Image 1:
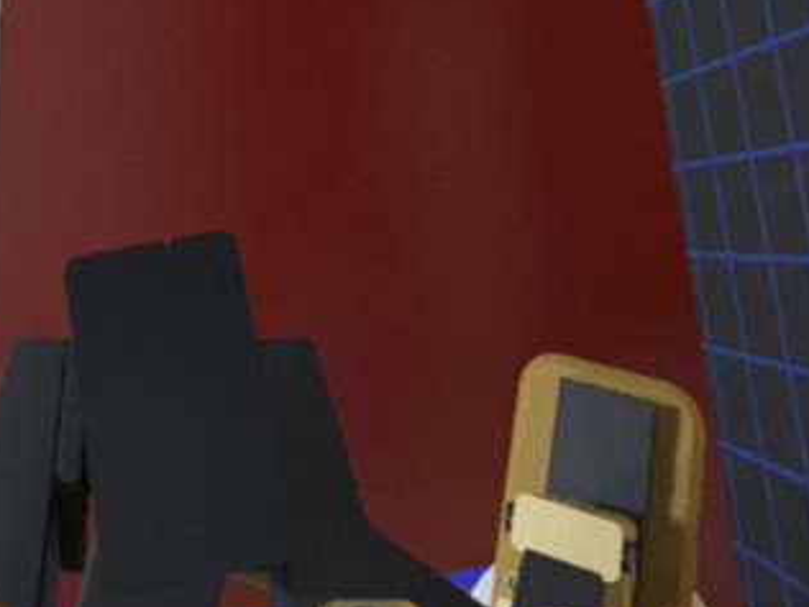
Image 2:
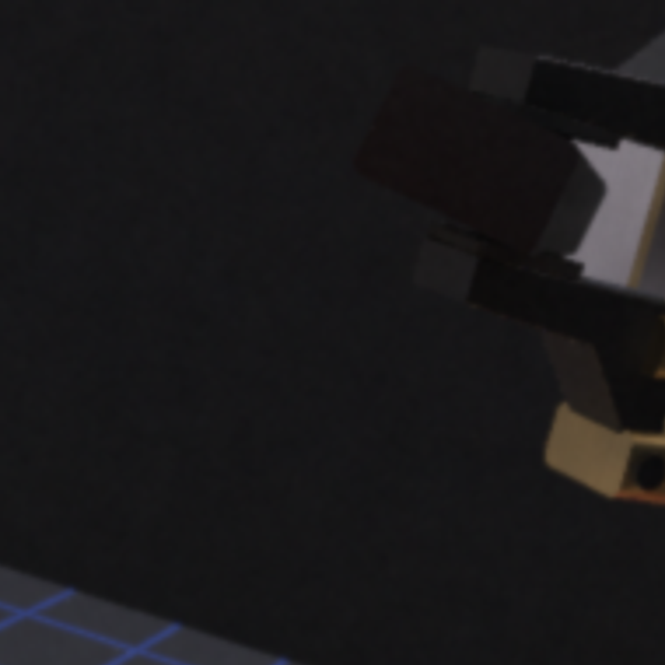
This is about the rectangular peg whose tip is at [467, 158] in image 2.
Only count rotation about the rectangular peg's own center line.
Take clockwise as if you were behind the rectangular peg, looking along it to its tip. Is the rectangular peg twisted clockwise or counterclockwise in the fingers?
Counterclockwise
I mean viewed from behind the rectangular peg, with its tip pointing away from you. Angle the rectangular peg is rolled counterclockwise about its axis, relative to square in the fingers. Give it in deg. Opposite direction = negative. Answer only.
10
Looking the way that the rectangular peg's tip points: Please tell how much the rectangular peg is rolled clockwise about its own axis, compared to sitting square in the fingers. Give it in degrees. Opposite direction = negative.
-10
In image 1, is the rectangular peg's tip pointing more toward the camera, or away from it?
Away
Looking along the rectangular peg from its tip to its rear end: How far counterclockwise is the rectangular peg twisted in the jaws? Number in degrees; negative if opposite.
-10
